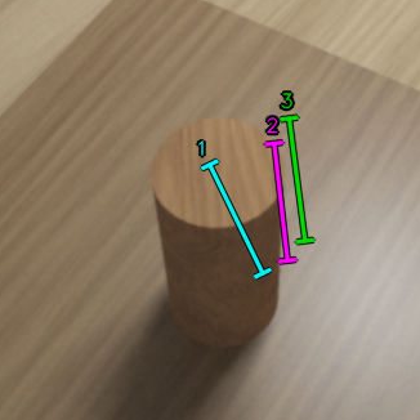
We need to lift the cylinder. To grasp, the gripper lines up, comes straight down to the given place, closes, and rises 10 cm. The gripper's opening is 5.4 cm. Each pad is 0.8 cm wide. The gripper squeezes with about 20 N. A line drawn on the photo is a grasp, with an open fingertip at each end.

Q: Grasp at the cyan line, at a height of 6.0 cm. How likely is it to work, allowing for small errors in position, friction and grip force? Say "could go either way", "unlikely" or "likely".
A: likely
